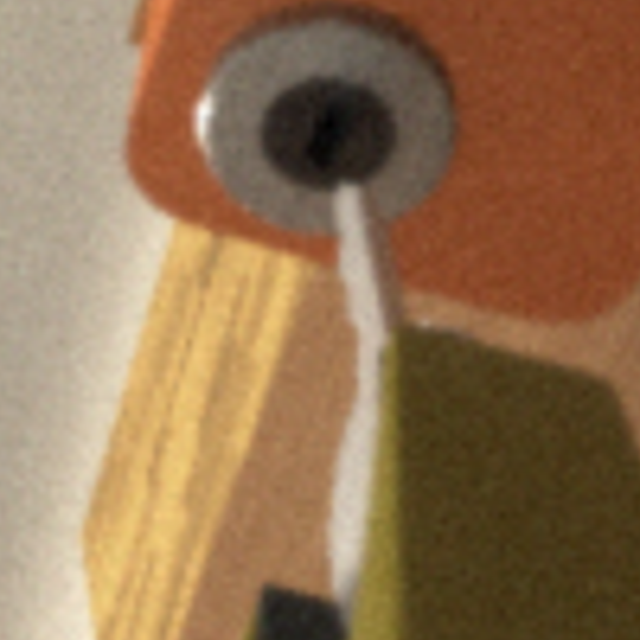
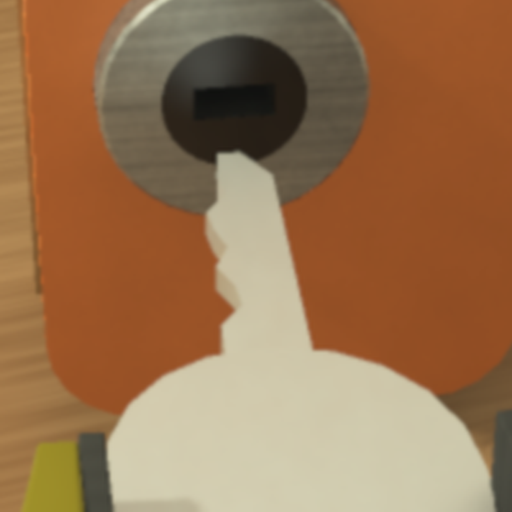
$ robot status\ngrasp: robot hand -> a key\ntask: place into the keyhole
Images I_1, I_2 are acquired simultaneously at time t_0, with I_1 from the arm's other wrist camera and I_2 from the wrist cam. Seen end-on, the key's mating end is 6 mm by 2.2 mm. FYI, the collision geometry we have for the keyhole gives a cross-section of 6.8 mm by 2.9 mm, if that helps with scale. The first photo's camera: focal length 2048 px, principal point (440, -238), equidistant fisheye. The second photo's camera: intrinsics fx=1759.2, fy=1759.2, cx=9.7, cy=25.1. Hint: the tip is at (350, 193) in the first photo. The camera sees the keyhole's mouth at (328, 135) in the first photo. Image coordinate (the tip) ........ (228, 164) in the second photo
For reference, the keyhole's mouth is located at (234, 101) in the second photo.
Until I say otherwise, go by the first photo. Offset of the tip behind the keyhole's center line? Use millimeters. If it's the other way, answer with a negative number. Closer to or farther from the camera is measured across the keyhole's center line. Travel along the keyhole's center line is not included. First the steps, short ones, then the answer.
The first photo: tip at (350, 193), keyhole at (328, 135)
The second photo: tip at (228, 164), keyhole at (234, 101)
Let g be the gap along the axis, d the offset away from the first photo's camera, and s the offset to the right in the first photo
s ≈ 2.0 mm
In the first photo it looks 4.9 mm out along the axis: 0.56 g + 0.83 d - 0.01 s = 4.9
In the second photo it looks -1.9 mm across the axis (right is positive): -1.0 d + 0.06 s = -1.9
Solving: g = 5.8 mm, d = 2.0 mm
=> 2.0
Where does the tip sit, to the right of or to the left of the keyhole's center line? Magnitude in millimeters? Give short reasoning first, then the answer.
Tip at (350, 193), keyhole at (328, 135)
Gap along the axis ≈ 5.8 mm
Pushed straight in, it lands at (351, 155)
Its miss has a component of 23.3 px to the right
Scale that way ≈ 11.46 px/mm
Offset = 23.3 / 11.46 = 2.0 mm
=> 2.0 mm right
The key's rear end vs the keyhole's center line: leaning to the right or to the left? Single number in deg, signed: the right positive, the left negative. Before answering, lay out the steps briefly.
Tip at (350, 193)
10 mm back along its center line: (365, 269)
If it were straight, that would be at (348, 264)
The difference has a component of 17.1 px to the right
At about 12.33 px/mm, that's 17.1 / 12.33 = 1.4 mm
Its rear end leans asin(1.4 / 10) = 8° that way, so its tip points to the left
=> 8
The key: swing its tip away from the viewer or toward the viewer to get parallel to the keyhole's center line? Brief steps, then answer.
Tip at (350, 193)
10 mm back along its center line: (365, 269)
If it were straight, that would be at (348, 264)
The difference has a component of 5.9 px away from the viewer
At about 9.68 px/mm, that's 5.9 / 9.68 = 0.6 mm
Its rear end leans asin(0.6 / 10) = 3° that way, so its tip points toward the viewer
=> away
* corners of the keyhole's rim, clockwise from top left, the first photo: (325, 100), (357, 109), (331, 169), (300, 160)
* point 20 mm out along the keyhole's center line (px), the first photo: (323, 275)
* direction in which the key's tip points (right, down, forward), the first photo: [-0.16, -0.45, 0.88]
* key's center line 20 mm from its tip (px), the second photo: (263, 339)
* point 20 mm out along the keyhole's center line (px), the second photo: (273, 228)
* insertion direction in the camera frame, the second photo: [-0.02, -0.41, 0.91]
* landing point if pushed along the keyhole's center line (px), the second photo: (218, 130)
